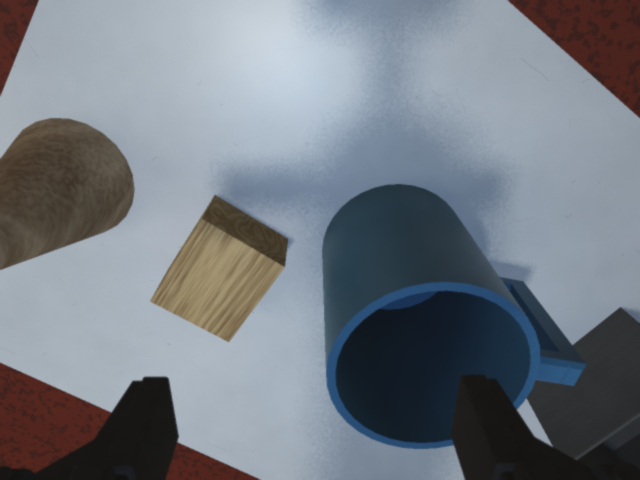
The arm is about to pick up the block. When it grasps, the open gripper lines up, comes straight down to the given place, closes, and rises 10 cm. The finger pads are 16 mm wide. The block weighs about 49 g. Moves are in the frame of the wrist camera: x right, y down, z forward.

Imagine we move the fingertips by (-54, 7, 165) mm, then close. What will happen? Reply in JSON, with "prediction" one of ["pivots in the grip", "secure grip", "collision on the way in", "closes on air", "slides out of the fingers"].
{"prediction": "slides out of the fingers"}
